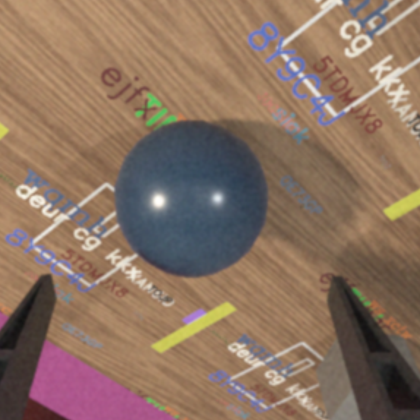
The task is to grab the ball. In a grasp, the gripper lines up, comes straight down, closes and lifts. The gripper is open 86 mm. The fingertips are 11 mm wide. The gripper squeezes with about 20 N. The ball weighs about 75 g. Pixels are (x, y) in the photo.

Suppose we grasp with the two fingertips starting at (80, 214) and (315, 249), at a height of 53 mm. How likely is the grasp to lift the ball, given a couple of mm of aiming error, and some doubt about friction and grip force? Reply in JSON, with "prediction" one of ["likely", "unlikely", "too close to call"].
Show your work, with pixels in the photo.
Way in: clear.
The fingers overlap it by 9 mm from their tips.
They meet a corner or a slope.
That's too steep for friction to hold.
Answer: {"prediction": "unlikely"}
